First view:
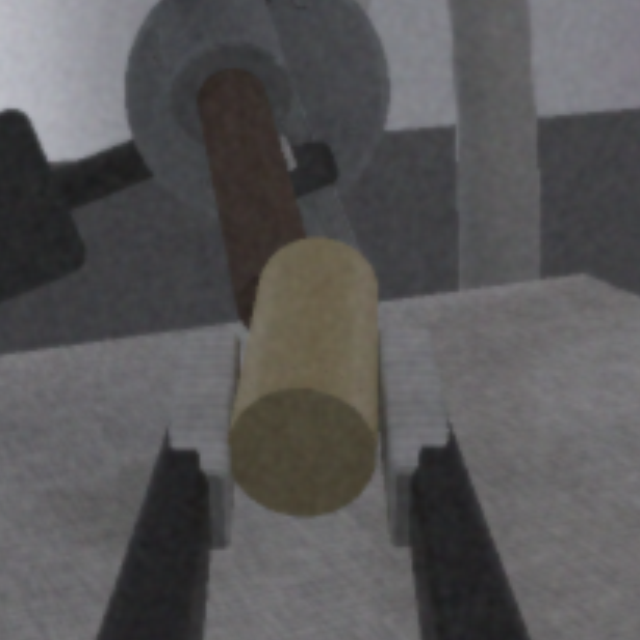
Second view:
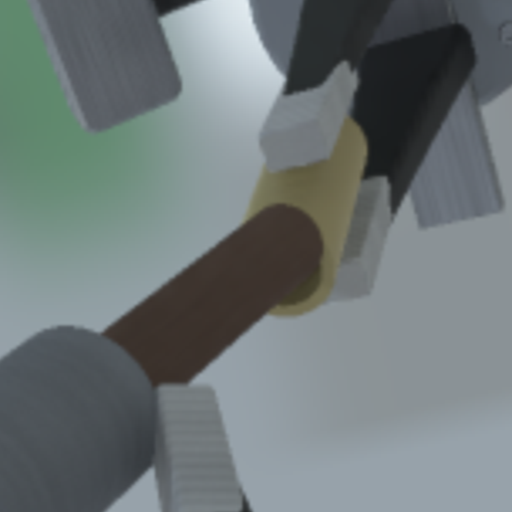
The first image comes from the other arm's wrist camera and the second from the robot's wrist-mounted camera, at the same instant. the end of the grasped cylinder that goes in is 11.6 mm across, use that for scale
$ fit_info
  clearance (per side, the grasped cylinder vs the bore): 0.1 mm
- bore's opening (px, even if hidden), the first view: (318, 293)
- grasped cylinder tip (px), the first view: (280, 304)
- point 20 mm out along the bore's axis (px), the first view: (324, 236)
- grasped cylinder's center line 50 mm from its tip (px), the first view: (237, 121)
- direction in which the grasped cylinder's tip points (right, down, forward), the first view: [0.14, 0.60, -0.79]
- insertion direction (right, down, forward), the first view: [-0.07, 0.43, -0.90]
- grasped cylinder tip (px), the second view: (285, 242)
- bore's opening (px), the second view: (281, 271)
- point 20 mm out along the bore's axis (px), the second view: (258, 343)
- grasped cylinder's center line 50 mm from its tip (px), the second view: (116, 381)
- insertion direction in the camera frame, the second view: [0.31, -0.56, 0.77]
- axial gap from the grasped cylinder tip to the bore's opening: 2 mm
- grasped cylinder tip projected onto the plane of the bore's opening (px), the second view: (287, 236)
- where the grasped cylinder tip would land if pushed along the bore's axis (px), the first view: (279, 309)
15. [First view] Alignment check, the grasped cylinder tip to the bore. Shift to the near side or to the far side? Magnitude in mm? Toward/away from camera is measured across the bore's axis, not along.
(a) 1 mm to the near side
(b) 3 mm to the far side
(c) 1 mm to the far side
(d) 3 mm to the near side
d
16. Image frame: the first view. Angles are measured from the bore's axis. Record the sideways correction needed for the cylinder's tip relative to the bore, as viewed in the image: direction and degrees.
Left, 13°
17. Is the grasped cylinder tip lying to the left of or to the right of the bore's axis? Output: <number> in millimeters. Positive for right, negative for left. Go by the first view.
-5
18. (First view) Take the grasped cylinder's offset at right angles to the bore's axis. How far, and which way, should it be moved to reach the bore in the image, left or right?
5 mm right
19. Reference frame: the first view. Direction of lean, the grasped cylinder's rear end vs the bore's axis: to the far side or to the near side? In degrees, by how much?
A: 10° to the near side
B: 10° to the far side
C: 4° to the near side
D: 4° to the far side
A
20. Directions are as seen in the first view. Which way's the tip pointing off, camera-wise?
Away from the camera.
